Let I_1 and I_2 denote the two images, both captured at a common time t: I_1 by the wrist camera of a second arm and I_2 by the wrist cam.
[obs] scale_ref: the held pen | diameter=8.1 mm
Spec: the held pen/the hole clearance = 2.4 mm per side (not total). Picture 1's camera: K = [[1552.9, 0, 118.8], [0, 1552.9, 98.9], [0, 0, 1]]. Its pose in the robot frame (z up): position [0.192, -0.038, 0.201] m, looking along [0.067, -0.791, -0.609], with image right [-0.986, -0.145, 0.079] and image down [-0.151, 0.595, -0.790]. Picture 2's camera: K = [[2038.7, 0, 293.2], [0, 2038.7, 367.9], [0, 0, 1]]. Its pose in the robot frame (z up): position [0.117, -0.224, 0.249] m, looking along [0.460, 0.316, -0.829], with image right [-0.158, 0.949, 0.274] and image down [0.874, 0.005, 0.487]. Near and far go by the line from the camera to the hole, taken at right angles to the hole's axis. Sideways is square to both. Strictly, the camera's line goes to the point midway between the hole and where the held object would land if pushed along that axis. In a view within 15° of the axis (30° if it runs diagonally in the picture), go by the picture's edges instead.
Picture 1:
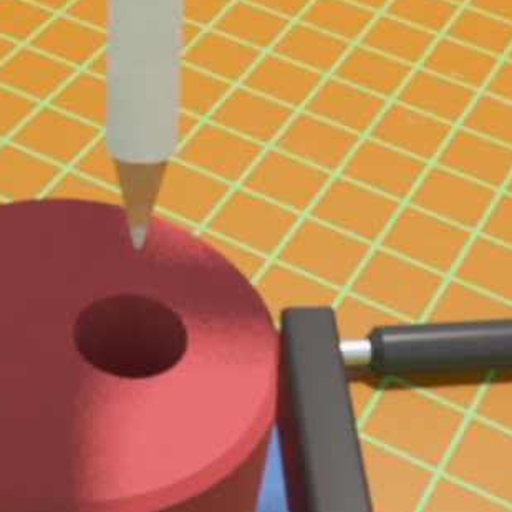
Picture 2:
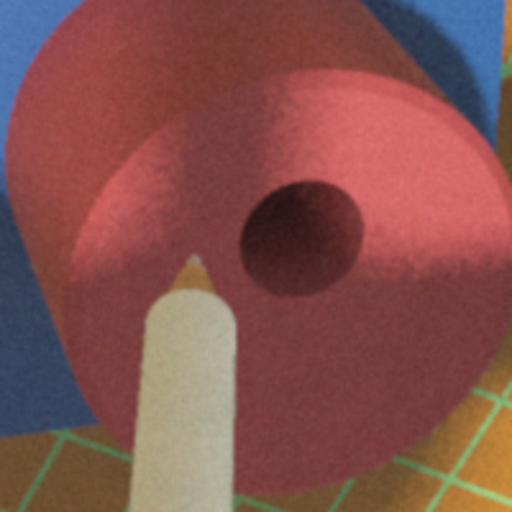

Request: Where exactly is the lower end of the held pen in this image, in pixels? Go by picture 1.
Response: (137, 246)
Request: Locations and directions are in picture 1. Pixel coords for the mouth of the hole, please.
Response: (130, 335)
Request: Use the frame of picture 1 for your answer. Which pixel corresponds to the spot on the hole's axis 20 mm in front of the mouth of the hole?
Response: (146, 200)
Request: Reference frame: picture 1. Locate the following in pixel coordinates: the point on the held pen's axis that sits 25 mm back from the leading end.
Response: (144, 44)
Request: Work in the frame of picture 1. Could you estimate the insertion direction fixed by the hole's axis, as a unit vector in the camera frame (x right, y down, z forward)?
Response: [-0.08, 0.79, 0.61]
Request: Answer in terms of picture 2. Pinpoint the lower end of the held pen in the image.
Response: (194, 258)
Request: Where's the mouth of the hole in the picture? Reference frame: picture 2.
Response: (302, 239)
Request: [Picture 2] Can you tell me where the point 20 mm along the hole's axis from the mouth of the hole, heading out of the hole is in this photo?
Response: (363, 335)
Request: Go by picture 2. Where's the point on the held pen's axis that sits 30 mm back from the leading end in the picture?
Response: (184, 438)
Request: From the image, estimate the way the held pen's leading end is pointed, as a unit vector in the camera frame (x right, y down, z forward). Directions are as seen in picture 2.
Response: [-0.01, -0.55, 0.84]
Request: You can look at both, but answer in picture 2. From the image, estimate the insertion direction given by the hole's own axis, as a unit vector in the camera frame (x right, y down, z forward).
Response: [-0.27, -0.49, 0.83]
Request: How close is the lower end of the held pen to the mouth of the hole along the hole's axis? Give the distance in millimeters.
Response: 2.7 mm
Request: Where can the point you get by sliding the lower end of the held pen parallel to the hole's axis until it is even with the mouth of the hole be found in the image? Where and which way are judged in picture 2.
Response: (188, 246)
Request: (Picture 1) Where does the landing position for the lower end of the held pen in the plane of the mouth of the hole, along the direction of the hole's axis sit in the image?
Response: (135, 263)
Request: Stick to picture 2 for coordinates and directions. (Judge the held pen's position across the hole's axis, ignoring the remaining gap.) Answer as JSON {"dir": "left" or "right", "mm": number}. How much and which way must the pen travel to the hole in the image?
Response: {"dir": "right", "mm": 10.0}
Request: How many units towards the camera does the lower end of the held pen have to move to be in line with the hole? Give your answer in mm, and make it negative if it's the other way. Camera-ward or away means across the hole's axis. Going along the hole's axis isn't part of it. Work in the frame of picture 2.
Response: -5.9
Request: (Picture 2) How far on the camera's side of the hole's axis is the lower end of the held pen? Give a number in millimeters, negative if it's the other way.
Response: +5.9
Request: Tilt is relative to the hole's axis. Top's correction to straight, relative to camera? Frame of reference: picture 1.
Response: 15° toward the camera.
